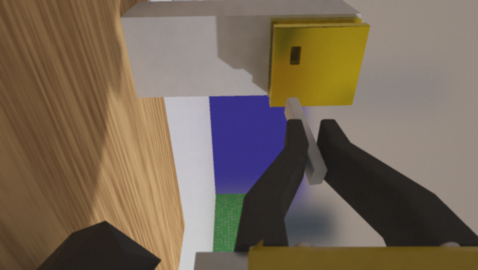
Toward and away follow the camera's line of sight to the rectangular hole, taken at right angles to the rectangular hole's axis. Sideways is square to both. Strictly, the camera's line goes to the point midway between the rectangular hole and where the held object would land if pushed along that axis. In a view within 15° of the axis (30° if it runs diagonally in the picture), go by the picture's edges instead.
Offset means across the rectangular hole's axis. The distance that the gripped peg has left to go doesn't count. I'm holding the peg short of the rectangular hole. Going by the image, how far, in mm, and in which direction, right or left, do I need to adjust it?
12.3 mm, right
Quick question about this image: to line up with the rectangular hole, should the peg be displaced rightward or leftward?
It should be displaced rightward.
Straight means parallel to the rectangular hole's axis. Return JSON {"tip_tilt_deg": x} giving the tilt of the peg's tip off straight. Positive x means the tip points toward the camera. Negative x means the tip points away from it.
{"tip_tilt_deg": 14}
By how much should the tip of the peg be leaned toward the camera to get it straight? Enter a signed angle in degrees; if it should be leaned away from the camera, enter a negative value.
-14°
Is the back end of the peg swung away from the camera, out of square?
Yes
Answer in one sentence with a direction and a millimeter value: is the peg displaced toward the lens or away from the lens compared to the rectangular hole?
It is displaced 7.7 mm away from the lens.
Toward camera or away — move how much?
7.7 mm toward the camera.
